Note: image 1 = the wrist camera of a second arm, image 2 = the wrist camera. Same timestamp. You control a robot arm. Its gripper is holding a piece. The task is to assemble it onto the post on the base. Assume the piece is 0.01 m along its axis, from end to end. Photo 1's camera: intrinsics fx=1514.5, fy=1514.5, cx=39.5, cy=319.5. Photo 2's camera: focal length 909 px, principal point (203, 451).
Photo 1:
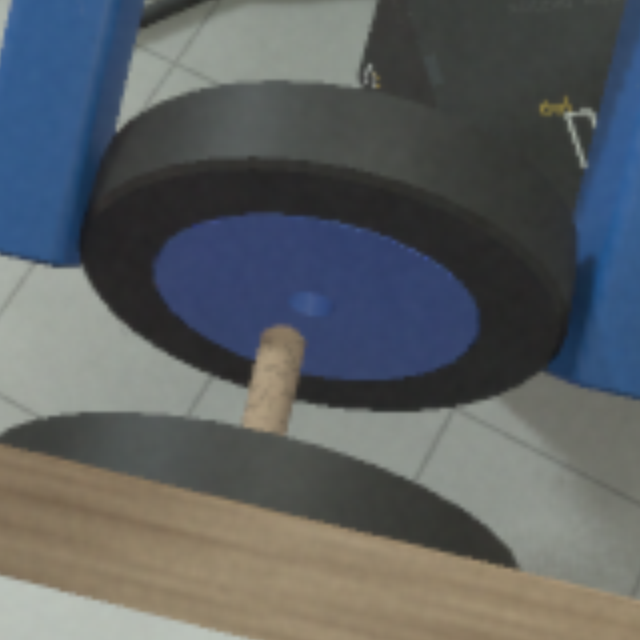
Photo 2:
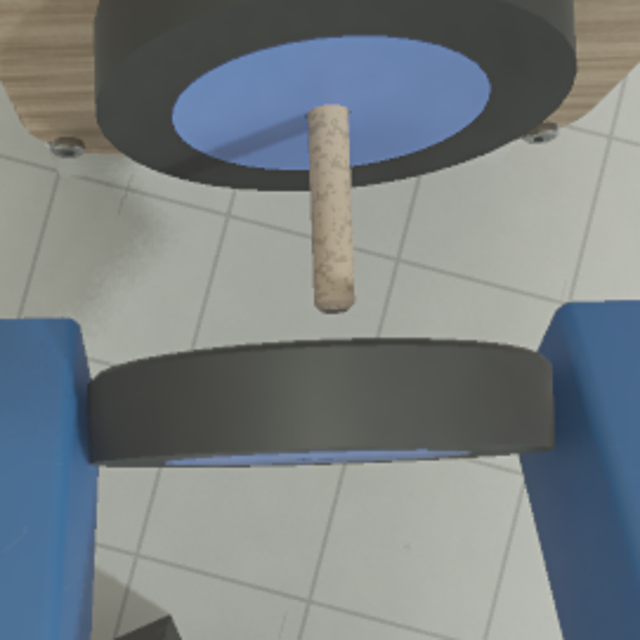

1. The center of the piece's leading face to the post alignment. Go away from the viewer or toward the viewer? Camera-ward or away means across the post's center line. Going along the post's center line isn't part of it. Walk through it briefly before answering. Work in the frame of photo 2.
Photo 2: leading end at (312, 375), post at (334, 311)
Photo 1: leading end at (311, 304), post at (285, 332)
Let g be the gap along the axis, d the offset away from photo 2's camera, and s the offset to the right in photo 2
s ≈ -2.8 mm
In photo 2 it looks 7.2 mm out along the axis: 0.98 g + 0.19 d = 7.2
In photo 1 it looks 3.5 mm out along the axis: 0.89 g - 0.45 d + 0.07 s = 3.5
Solving: g = 6.5 mm, d = 4.6 mm
=> toward
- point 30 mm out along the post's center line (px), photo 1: (338, 96)
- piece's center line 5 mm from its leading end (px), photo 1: (320, 264)
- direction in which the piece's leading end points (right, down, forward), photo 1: [-0.26, 0.87, -0.42]
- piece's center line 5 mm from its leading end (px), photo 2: (313, 418)
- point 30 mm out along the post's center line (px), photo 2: (344, 582)
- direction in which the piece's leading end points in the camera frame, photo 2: [-0.03, -1.00, 0.05]
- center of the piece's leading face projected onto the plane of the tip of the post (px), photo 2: (310, 320)
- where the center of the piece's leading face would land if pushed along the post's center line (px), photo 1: (300, 357)
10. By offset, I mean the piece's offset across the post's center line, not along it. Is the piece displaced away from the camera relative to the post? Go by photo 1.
Yes
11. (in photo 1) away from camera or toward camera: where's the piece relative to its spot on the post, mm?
away from camera, 5.0 mm
